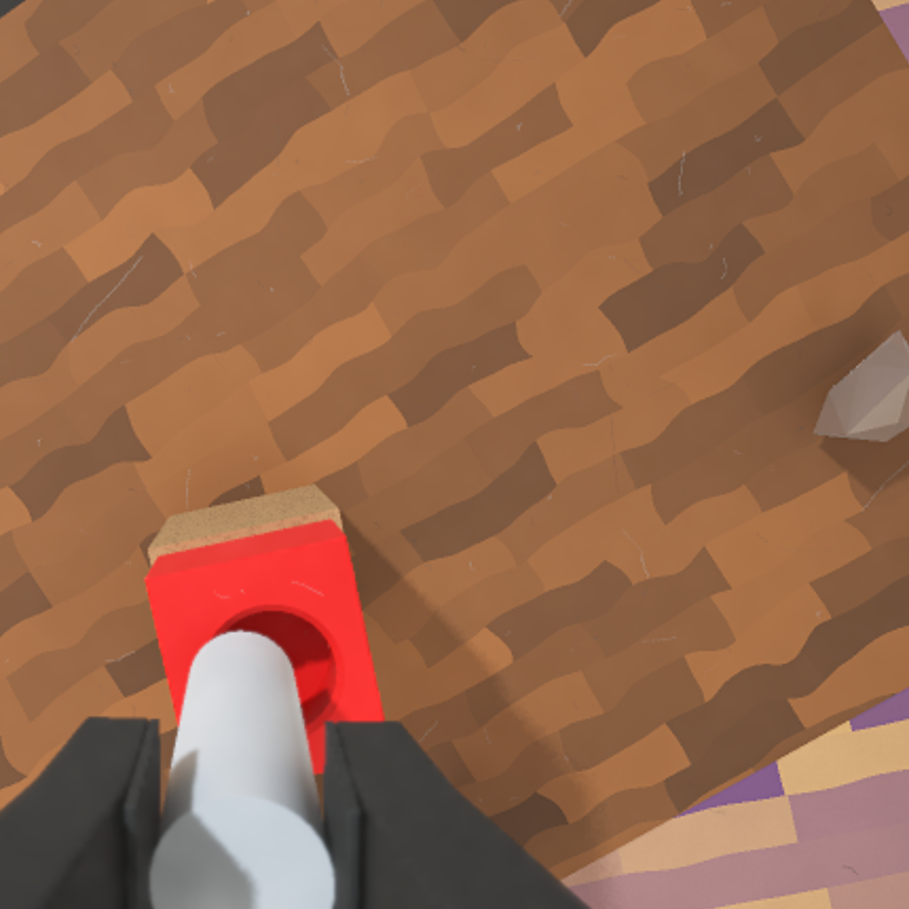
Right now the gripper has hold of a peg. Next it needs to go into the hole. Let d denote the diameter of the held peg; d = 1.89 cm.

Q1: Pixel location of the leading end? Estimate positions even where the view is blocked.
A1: (241, 683)
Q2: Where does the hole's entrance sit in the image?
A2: (272, 674)
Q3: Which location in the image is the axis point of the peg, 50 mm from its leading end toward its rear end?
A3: (241, 762)
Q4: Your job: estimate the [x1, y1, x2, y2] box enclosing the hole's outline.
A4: [208, 612, 337, 737]
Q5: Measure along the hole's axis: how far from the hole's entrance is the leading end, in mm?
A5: Hard to tell from nearly end-on: roughly 0 to 21 mm. A side view would settle it.
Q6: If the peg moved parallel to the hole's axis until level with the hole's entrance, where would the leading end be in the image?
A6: (241, 676)
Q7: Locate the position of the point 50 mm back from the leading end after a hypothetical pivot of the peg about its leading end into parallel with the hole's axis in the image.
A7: (241, 762)
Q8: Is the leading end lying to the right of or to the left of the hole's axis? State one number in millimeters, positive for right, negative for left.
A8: -6
